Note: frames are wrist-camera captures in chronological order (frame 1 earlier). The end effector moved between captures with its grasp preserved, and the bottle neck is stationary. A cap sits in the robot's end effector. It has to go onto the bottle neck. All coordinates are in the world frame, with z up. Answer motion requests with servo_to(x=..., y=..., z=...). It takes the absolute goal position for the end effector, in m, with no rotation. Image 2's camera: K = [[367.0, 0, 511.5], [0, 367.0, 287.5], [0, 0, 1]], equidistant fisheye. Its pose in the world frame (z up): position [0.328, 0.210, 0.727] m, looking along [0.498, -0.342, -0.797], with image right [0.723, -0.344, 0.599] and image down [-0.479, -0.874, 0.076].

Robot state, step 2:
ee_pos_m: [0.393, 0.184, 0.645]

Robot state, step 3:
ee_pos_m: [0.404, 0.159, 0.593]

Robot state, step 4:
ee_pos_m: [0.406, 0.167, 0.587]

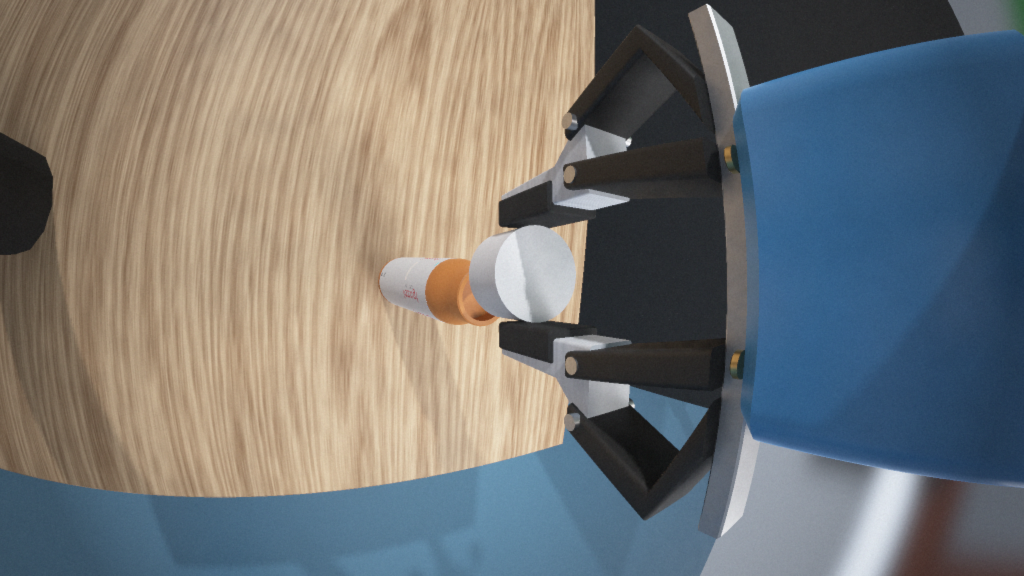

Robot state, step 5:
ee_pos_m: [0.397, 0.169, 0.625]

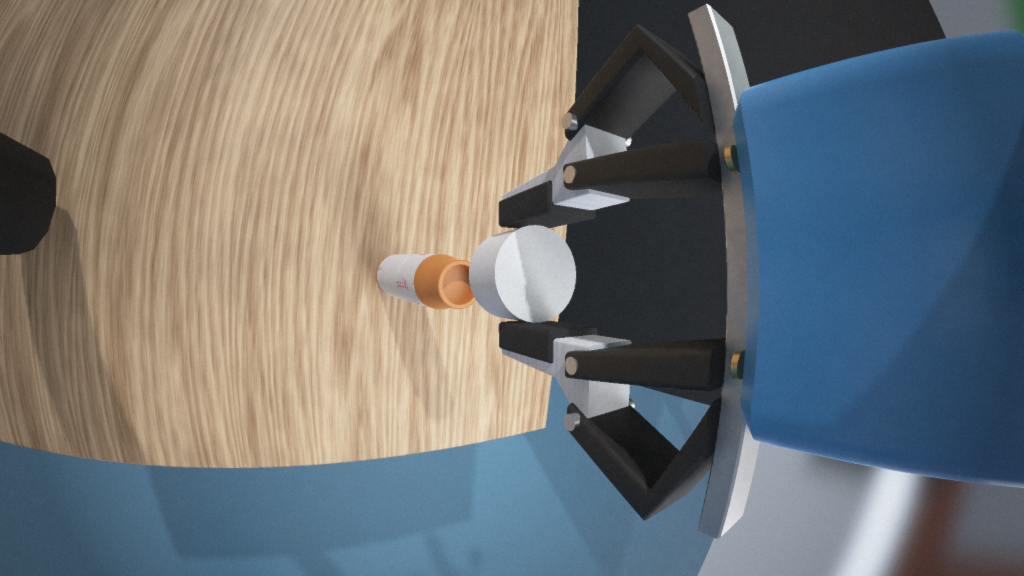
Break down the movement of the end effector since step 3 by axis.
[-0.007, 0.010, 0.032]

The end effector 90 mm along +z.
servo_to(x=0.397, y=0.169, z=0.715)
